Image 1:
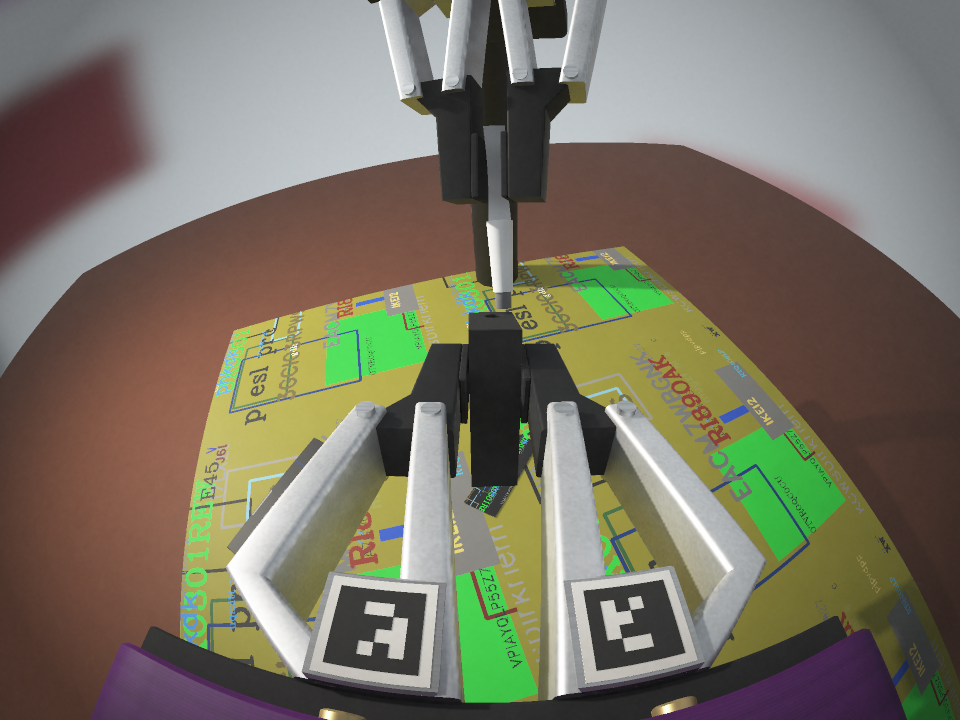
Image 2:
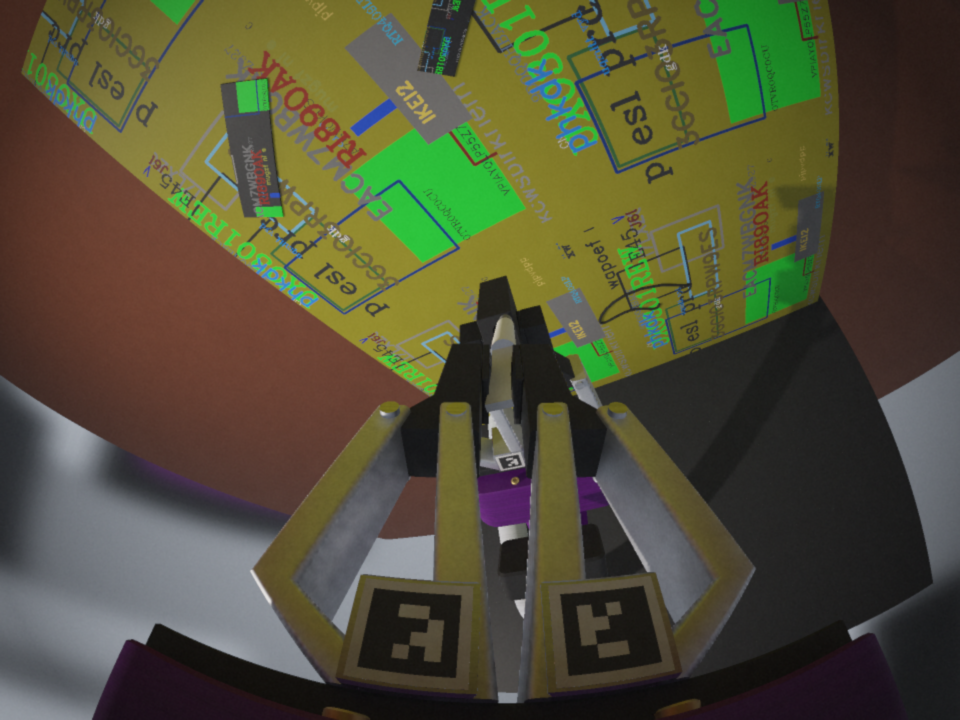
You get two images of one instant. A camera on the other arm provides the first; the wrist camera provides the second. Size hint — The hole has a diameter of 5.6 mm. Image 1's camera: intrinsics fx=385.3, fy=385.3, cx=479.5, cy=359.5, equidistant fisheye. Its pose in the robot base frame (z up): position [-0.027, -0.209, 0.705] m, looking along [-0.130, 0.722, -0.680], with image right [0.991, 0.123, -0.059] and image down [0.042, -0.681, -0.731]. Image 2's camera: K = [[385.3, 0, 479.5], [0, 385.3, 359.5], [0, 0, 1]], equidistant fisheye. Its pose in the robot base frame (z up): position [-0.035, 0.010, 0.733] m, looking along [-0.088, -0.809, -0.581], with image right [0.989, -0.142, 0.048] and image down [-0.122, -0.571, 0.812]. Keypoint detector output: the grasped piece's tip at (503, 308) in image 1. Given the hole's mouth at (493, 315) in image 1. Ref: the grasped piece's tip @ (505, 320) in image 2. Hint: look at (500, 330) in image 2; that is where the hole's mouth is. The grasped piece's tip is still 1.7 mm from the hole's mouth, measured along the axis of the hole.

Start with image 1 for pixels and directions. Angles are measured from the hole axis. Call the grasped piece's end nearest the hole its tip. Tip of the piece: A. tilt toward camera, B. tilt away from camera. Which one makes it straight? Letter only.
B
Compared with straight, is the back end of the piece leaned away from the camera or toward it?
Away from the camera
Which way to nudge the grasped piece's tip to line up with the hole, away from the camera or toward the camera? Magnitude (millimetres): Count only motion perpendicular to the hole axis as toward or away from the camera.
toward, 4.8 mm
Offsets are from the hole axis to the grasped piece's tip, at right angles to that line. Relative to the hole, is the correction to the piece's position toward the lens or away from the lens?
Toward the lens
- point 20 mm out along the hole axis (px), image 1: (493, 252)
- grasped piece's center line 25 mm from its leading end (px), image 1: (500, 231)
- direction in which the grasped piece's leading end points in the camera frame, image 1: [0.05, 0.97, 0.25]
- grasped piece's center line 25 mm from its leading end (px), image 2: (503, 346)
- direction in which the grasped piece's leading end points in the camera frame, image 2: [0.09, -0.45, 0.89]
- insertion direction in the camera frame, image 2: [0.03, -0.48, 0.87]
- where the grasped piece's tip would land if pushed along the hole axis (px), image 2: (505, 318)
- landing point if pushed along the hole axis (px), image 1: (503, 313)
